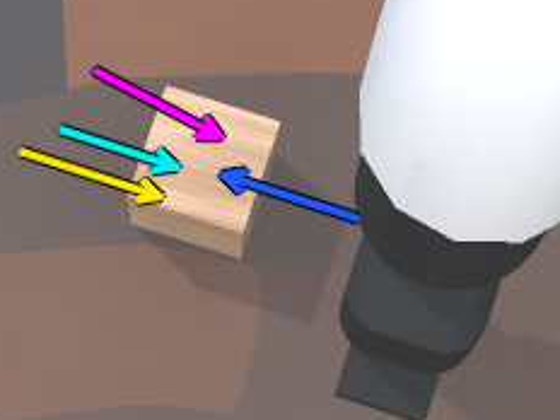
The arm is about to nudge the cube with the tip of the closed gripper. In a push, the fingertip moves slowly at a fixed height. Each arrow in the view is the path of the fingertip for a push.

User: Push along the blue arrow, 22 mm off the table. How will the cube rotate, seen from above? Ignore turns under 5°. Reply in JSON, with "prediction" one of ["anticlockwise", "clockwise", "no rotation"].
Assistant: {"prediction": "no rotation"}
